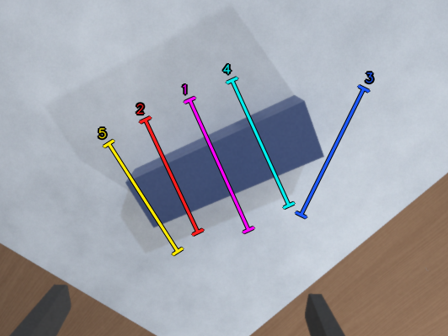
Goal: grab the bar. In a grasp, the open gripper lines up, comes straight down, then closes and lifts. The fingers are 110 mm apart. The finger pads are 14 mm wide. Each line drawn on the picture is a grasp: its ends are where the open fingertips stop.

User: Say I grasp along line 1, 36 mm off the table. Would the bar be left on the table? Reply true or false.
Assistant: true
